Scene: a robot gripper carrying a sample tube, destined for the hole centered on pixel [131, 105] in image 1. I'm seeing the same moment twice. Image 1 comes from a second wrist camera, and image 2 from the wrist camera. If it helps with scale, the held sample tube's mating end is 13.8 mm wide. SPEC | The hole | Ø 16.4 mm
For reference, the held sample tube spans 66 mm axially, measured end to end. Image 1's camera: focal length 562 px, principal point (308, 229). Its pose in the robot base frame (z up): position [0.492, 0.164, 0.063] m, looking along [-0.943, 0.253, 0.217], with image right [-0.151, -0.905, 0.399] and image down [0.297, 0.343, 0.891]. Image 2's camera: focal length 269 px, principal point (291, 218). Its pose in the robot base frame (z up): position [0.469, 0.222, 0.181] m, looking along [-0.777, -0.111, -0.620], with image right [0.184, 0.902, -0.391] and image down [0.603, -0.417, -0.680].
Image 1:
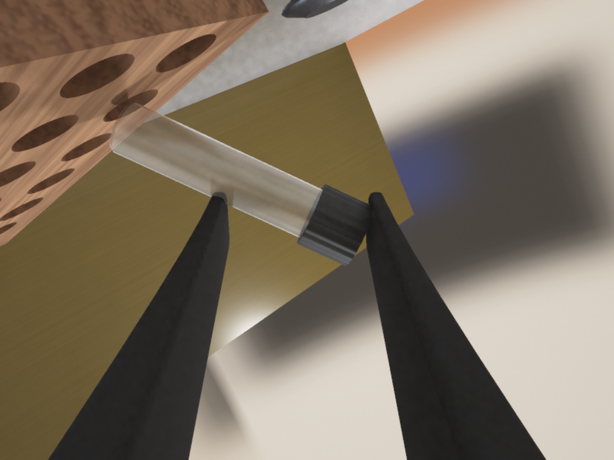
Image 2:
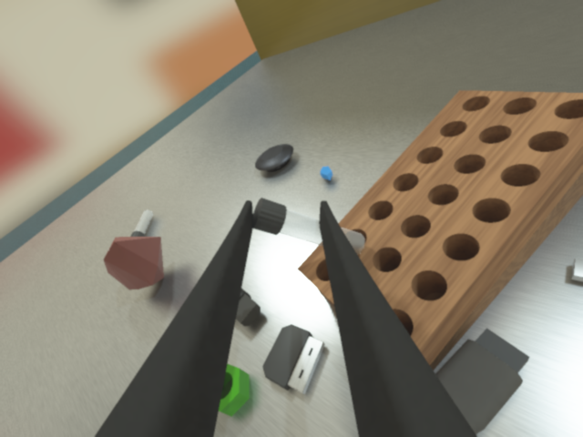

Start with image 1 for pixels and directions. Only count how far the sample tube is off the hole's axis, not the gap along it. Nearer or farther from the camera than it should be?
nearer
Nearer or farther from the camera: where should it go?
farther
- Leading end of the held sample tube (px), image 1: (121, 126)
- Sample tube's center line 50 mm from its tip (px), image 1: (301, 209)
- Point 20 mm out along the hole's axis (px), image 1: (171, 170)
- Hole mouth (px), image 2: (354, 239)
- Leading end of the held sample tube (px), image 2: (358, 244)
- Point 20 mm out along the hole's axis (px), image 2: (342, 221)
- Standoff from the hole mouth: 5 mm
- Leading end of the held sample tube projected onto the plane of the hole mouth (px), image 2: (361, 248)
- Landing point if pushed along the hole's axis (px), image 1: (110, 108)
